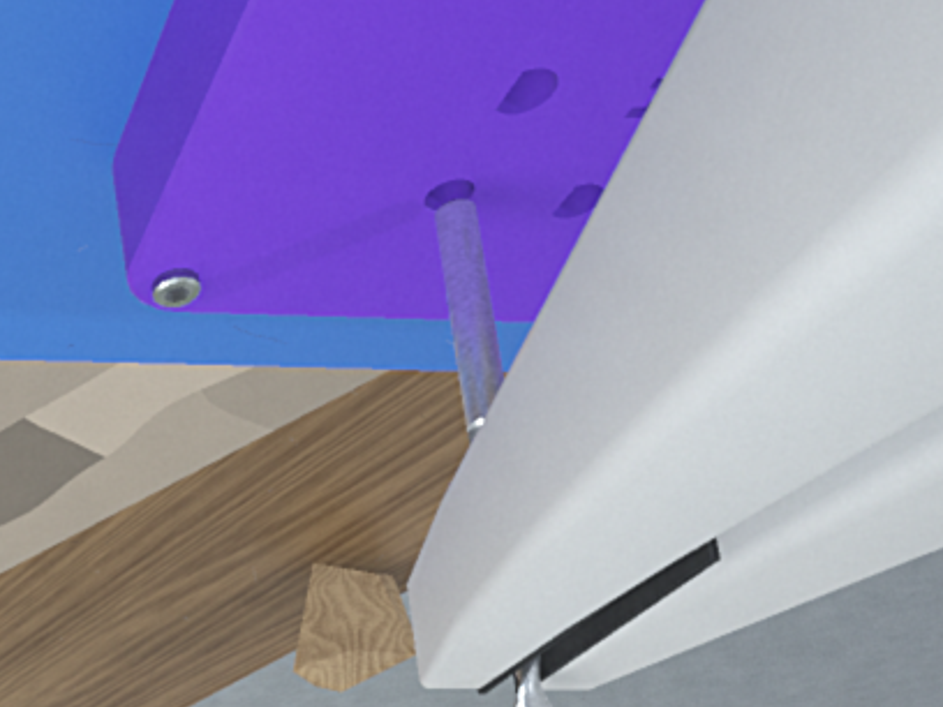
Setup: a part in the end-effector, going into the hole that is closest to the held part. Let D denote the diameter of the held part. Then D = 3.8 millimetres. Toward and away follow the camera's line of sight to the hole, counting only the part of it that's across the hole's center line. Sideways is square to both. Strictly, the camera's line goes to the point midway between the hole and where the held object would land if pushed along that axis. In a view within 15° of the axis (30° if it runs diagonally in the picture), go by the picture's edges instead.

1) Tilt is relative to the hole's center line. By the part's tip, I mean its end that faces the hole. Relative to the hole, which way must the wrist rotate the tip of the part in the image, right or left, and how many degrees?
Left, 3.2 degrees

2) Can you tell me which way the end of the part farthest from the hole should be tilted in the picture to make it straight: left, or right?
Right

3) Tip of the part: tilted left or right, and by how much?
Right by 3.2°
